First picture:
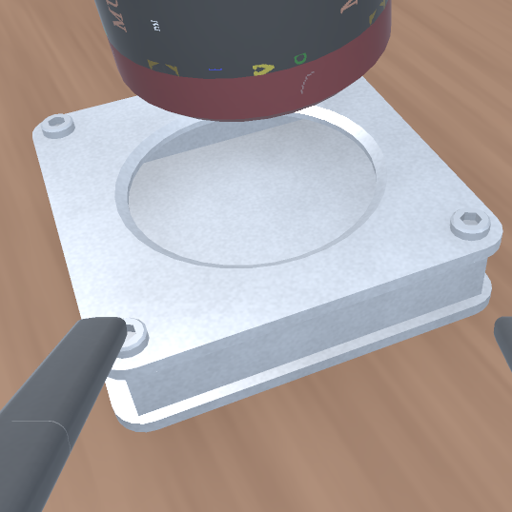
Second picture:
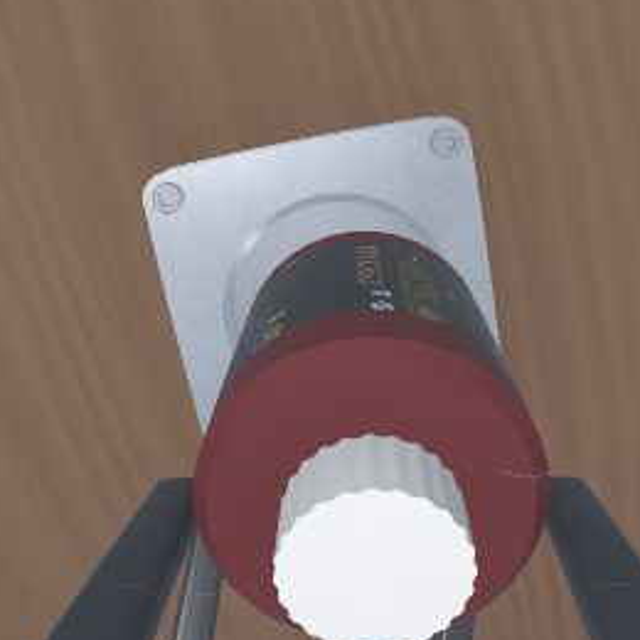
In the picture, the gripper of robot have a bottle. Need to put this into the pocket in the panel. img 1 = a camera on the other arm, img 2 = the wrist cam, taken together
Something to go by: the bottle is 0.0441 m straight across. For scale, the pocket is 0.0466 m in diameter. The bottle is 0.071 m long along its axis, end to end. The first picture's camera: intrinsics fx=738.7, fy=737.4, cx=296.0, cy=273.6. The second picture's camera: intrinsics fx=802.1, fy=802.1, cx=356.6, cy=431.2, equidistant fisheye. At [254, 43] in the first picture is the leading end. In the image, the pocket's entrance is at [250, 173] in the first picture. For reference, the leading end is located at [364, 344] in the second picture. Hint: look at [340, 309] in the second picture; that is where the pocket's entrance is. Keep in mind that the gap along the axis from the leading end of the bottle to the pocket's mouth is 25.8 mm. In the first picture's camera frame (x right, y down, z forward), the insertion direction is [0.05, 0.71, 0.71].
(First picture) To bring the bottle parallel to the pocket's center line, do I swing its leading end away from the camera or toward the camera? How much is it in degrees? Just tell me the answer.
4° toward
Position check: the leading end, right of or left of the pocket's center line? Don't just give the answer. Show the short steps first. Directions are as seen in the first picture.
Leading end at [254, 43], pocket at [250, 173]
Gap along the axis ≈ 25.8 mm
Pushed straight in, it lands at [267, 171]
Its miss has a component of 16.5 px right
Scale that way ≈ 5.37 px/mm
Offset = 16.5 / 5.37 = 3.1 mm
Final answer: Right
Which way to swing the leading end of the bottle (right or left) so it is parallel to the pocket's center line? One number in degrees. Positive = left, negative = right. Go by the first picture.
3
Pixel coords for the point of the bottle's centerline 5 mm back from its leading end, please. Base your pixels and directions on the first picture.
[249, 15]
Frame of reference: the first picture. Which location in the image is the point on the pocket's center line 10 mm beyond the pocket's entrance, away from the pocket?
[245, 128]
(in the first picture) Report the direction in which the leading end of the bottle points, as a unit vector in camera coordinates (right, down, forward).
[0.11, 0.65, 0.76]
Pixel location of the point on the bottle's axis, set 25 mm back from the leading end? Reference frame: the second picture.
[367, 400]
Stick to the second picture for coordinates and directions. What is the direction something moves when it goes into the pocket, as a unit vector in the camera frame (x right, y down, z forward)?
[-0.08, -0.39, 0.92]
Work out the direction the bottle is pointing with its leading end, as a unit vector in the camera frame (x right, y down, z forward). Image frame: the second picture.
[-0.01, -0.45, 0.89]
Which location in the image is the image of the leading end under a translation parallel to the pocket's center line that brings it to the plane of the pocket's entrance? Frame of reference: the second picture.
[354, 310]
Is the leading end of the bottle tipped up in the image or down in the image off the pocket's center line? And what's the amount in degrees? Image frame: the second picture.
4° up
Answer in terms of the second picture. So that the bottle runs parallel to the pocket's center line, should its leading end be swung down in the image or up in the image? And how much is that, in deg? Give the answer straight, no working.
4° down
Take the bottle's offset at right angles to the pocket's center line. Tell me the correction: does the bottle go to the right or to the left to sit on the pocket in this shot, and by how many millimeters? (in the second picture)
To the left, 3.1 millimeters
